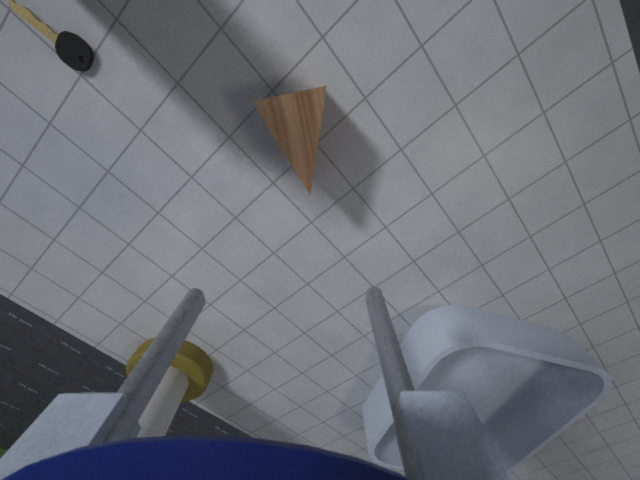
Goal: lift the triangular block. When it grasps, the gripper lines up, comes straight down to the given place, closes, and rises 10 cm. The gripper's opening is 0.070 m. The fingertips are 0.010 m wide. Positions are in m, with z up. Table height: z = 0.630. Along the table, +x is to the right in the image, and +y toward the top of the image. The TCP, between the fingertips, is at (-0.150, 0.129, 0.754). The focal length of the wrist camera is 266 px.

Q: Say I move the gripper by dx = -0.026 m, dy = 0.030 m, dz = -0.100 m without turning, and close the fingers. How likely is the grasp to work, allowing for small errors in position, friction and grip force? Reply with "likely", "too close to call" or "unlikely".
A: too close to call

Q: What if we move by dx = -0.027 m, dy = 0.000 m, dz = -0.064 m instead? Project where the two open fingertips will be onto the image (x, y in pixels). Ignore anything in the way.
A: (201, 234) and (309, 233)

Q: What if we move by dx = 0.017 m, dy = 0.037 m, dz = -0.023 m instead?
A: (245, 198) and (401, 196)
